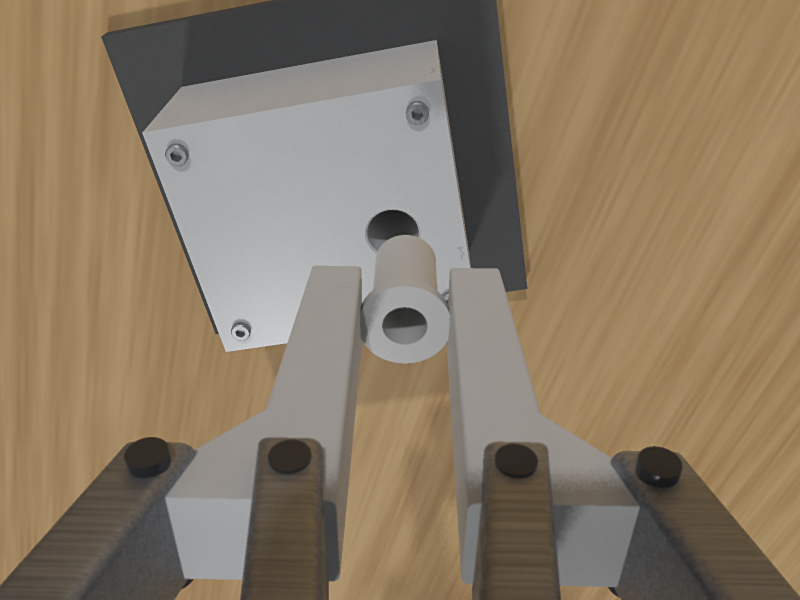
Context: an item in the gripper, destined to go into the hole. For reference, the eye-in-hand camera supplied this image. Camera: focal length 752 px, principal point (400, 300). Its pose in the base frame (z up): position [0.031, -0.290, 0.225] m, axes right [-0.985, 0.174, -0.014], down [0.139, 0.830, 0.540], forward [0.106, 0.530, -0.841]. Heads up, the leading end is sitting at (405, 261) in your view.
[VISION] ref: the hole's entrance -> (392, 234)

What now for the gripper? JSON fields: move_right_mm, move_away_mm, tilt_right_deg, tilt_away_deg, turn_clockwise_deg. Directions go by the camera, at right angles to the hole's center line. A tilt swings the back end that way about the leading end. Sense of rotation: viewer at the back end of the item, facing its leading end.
{"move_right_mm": -2.6, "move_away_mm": 9.4, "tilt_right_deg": 0, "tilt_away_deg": 0, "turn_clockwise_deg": 0}
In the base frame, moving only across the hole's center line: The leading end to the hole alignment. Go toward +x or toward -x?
+x
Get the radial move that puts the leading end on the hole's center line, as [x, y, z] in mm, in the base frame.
[4.5, 8.7, 0.0]
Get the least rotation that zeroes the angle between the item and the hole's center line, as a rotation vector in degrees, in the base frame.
[0, 0, 0]
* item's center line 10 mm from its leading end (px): (405, 292)
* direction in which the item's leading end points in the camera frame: [0.01, -0.54, 0.84]
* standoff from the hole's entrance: 28 mm
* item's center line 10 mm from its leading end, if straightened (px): (405, 292)
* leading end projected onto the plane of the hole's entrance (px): (406, 194)
